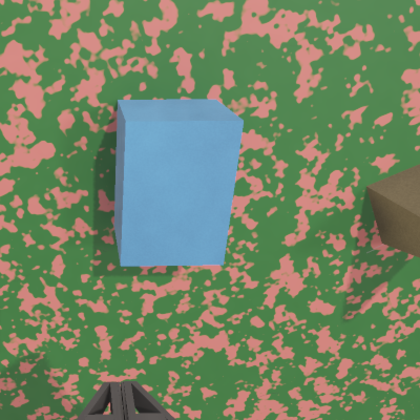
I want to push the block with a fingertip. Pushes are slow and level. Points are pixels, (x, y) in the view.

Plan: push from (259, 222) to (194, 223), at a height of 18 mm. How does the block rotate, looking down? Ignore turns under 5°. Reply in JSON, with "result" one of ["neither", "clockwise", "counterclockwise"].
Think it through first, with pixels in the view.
In the view, it goes mostly left.
The center of mass is at (169, 180).
The push's line passes below the center of mass.
Pushing left, below the center of mass, turns it clockwise.
Answer: {"result": "clockwise"}
